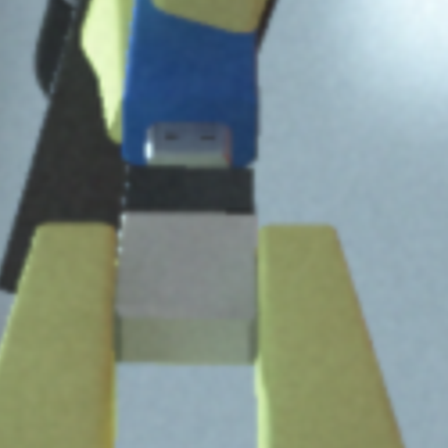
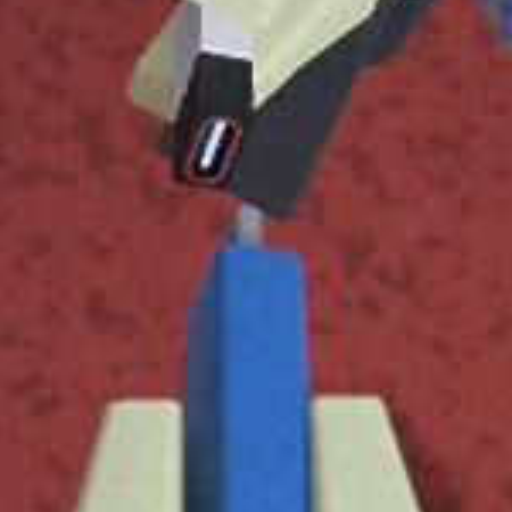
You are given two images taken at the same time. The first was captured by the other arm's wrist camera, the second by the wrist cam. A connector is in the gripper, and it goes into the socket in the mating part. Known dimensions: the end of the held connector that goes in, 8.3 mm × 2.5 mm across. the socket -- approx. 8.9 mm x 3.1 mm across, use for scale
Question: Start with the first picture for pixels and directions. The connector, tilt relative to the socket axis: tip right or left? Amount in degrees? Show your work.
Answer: Tip at x=188, y=164
30 mm back along its center line: x=193, y=40
If it were straight, that would be at x=193, y=41
The difference has a component of 0.0 px left
At about 8.82 px/mm, that's 0.0 / 8.82 = 0.0 mm
Its back end leans asin(0.0 / 30) = 0° that way
Final answer: 0 degrees

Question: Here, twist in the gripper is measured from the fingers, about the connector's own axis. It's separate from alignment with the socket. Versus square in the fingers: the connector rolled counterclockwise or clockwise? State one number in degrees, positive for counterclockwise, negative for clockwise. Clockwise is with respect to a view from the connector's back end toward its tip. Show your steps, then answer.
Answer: Across its tip, its midline runs from x=146, y=164 to x=231, y=165
Square in the fingers, that would run from x=148, y=153 to x=229, y=176
So it's rolled about 16° clockwise
Final answer: -16

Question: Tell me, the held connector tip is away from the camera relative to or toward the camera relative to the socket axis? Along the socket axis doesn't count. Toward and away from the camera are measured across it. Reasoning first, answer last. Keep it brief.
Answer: The first picture: tip at x=188, y=164, socket at x=190, y=193
The second picture: tip at x=239, y=231, socket at x=212, y=150
Let g be the gap along the axis, d the offset away from the first picture's camera, and s the offset to the right in the first picture
s ≈ -0.3 mm
In the first picture it looks 2.7 mm out along the axis: 0.48 g - 0.88 d = 2.7
In the second picture it looks 7.8 mm out along the axis: 0.74 g + 0.16 d + 0.66 s = 7.8
Solving: g = 10.3 mm, d = 2.5 mm
Final answer: away

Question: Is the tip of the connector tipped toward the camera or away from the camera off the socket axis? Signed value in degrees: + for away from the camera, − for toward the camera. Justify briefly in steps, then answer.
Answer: Tip at x=188, y=164
30 mm back along its center line: x=193, y=40
If it were straight, that would be at x=193, y=41
The difference has a component of 0.4 px toward the camera
At about 8.08 px/mm, that's 0.4 / 8.08 = 0.0 mm
Its back end leans asin(0.0 / 30) = 0° that way
Final answer: 0
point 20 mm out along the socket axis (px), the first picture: x=194, y=98
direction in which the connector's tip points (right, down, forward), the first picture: [-0.02, 0.46, -0.89]
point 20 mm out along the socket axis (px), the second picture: x=214, y=311
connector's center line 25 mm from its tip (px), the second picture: x=244, y=454
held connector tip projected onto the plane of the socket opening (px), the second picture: x=238, y=152
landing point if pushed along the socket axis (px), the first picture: x=186, y=217
